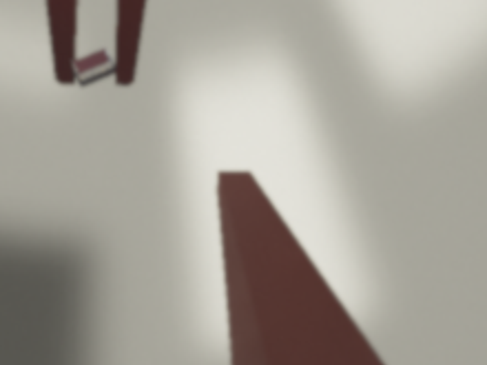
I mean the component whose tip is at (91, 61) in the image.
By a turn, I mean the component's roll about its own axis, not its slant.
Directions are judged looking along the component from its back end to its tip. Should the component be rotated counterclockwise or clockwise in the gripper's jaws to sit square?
counterclockwise

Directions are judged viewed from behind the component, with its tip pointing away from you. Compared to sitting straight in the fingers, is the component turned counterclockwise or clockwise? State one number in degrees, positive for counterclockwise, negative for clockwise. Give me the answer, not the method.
-24

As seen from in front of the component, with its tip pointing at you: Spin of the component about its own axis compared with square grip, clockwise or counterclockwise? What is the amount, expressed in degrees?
counterclockwise, 24°

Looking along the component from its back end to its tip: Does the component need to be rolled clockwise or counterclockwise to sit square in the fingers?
counterclockwise
